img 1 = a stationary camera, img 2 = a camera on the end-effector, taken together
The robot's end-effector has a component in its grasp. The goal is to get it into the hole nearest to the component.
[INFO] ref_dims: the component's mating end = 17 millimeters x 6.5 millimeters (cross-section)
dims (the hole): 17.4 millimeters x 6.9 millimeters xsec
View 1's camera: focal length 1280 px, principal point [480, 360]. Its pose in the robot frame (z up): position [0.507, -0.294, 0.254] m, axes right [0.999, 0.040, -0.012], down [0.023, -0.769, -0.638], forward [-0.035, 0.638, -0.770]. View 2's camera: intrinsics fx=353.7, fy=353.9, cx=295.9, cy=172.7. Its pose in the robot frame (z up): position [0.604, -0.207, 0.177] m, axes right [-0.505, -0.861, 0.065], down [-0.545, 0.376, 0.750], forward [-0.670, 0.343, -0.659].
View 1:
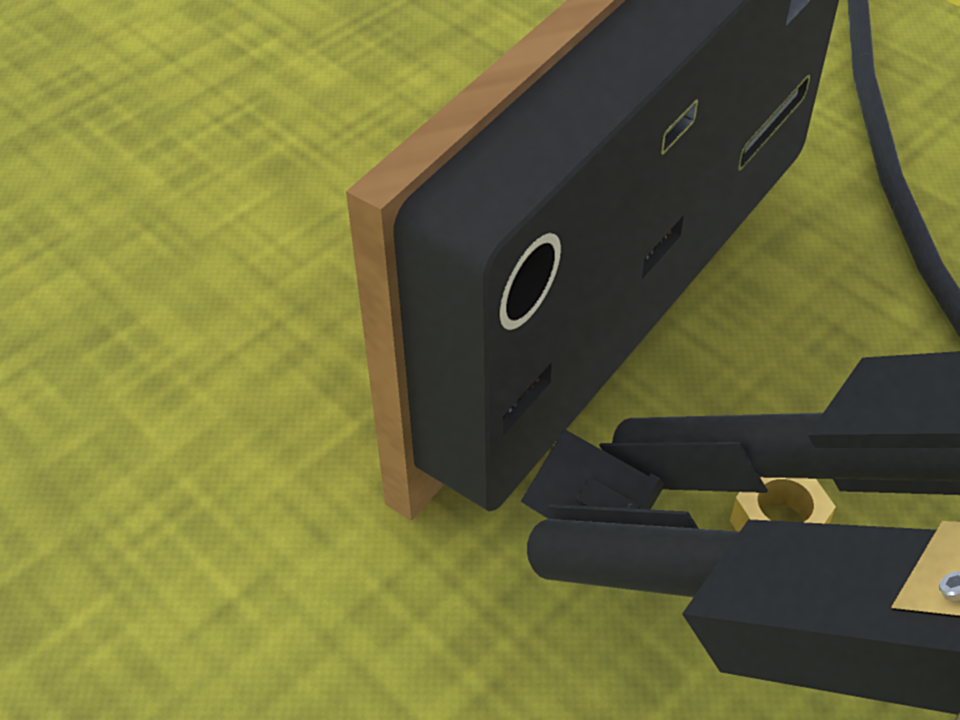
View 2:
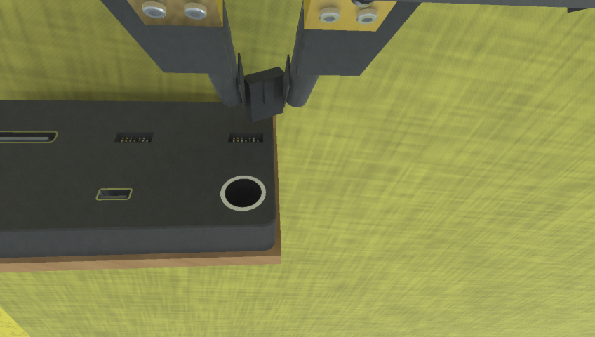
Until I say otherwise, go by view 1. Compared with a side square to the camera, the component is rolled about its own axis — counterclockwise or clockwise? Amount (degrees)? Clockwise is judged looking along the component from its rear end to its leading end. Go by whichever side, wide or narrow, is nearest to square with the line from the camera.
Clockwise, 3°

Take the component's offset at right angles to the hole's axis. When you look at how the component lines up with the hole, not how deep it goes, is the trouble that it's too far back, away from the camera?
No

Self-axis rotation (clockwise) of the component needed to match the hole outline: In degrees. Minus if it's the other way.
27

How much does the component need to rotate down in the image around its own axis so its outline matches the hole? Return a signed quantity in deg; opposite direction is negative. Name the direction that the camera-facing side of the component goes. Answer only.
-27

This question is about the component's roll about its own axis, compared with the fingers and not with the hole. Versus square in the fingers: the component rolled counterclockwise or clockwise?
Counterclockwise

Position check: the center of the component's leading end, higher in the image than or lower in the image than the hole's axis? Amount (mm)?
Lower, 10.4 mm

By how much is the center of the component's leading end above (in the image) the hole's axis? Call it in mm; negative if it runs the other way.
-10.4

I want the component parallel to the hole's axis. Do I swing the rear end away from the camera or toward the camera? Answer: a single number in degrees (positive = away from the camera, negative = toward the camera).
0

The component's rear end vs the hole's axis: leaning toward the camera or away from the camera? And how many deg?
0°
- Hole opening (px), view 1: [527, 398]
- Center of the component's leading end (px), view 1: [545, 467]
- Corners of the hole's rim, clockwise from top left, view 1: [551, 361], [550, 382], [503, 436], [503, 415]
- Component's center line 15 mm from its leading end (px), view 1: [608, 504]
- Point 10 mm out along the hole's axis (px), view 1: [567, 421]
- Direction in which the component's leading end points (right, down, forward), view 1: [-0.81, -0.45, 0.38]
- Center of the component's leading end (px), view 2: [264, 114]
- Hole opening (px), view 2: [245, 137]
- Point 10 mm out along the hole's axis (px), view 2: [244, 122]
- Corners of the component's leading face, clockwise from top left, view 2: [246, 115], [276, 105], [283, 113], [251, 123]
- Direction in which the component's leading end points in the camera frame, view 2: [-0.06, 0.66, 0.75]
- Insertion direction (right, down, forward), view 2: [-0.06, 0.66, 0.75]
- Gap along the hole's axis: 11.2 mm
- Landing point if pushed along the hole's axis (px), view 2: [264, 131]
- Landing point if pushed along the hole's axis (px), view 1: [500, 441]
